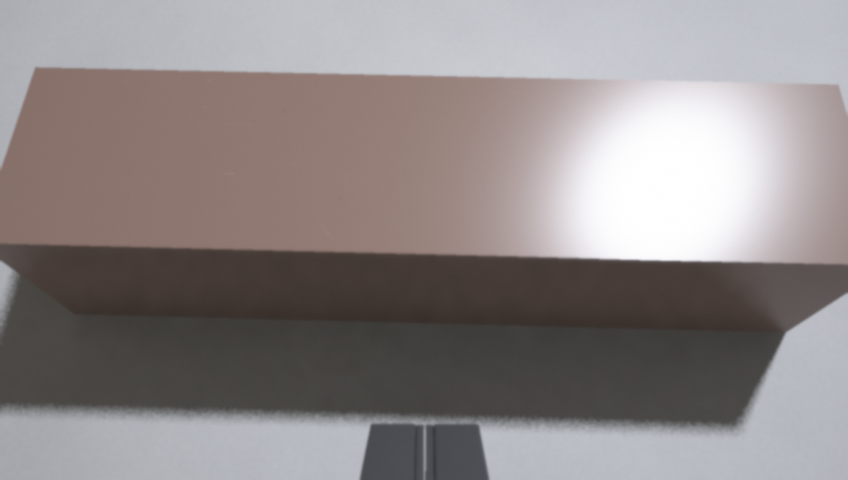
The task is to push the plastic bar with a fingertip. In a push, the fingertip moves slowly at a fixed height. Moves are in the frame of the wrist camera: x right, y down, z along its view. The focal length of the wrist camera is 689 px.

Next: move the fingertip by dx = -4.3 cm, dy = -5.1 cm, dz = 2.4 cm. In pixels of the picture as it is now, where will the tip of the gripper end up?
(184, 139)

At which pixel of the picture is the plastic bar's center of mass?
(431, 207)

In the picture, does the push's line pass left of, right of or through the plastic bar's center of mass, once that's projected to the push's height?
Left of it

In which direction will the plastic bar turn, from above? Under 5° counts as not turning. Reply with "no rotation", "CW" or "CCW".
CW

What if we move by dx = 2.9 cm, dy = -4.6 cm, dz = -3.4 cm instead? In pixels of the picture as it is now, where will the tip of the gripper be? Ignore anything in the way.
(729, 101)
